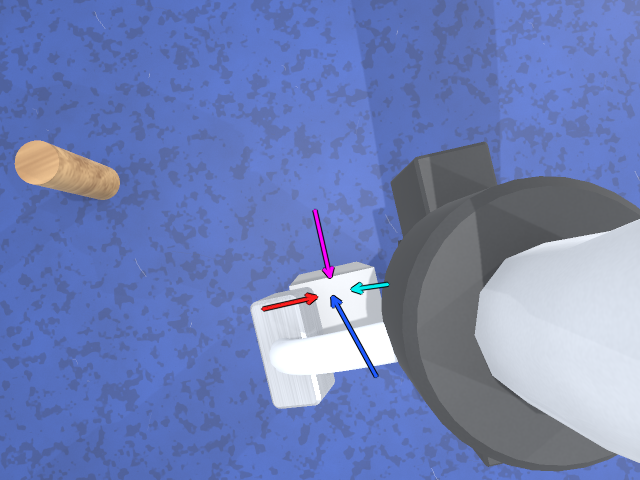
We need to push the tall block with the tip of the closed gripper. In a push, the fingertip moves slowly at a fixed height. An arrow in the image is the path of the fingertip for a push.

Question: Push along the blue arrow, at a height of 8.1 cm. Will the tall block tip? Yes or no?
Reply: Yes
